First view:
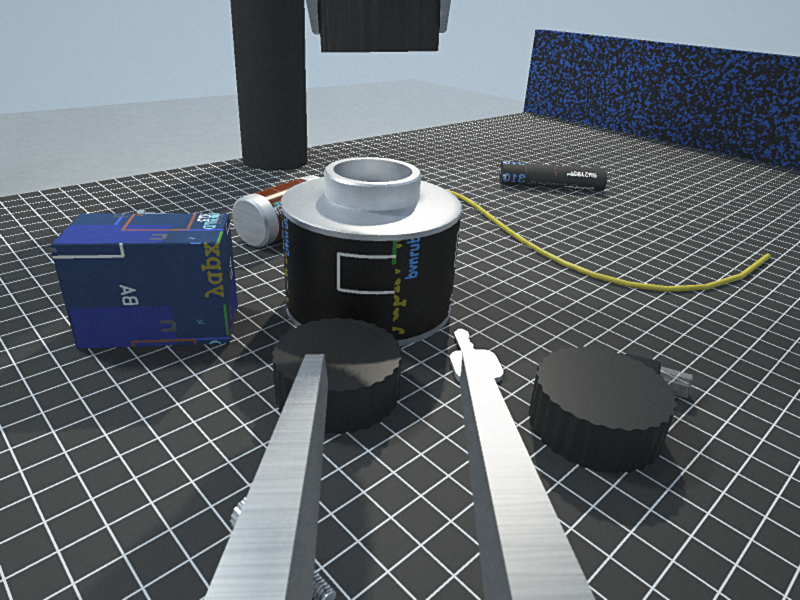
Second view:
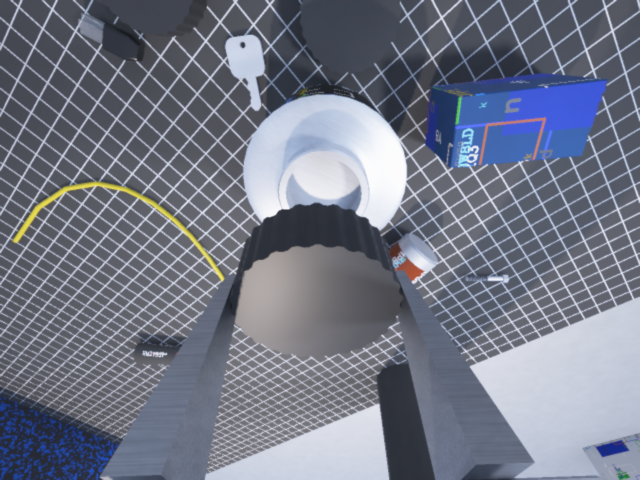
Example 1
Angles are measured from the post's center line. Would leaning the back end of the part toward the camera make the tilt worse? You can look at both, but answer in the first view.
No

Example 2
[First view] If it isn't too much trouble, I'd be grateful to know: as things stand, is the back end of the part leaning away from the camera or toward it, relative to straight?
Away

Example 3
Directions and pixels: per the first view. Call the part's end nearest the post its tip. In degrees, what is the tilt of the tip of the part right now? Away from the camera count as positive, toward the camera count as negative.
-5.8°

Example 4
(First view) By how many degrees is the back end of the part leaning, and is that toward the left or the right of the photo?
3.4°, toward the left.

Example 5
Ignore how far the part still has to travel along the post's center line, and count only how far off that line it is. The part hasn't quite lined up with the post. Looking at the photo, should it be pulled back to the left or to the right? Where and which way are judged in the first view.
It should be pulled back to the left.

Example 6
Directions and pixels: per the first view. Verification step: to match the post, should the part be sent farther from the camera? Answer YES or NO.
NO

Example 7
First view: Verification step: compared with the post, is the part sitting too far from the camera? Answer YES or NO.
YES
